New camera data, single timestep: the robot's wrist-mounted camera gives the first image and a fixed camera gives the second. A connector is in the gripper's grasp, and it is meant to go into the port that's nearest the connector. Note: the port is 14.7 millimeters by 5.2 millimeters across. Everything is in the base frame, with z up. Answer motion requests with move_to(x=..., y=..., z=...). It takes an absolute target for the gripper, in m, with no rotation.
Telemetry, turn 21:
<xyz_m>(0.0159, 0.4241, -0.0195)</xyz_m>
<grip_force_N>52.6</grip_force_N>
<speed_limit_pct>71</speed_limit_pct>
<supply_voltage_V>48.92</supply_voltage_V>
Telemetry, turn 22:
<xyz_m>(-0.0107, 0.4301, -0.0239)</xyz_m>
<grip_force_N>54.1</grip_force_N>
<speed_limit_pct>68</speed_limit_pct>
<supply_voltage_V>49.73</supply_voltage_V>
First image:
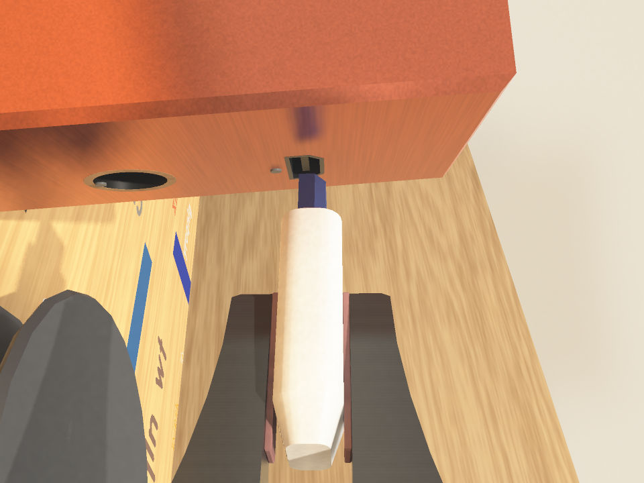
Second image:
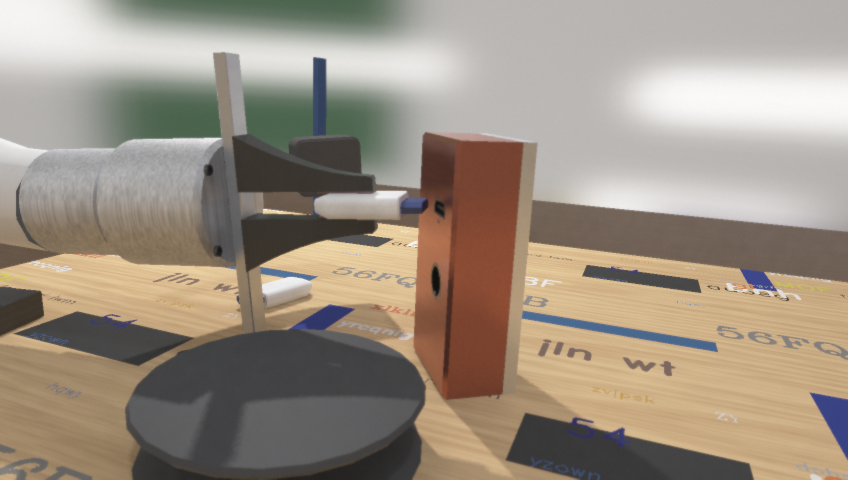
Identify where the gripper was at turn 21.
(0.0159, 0.4241, -0.0195)

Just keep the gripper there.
move_to(x=-0.0107, y=0.4301, z=-0.0239)
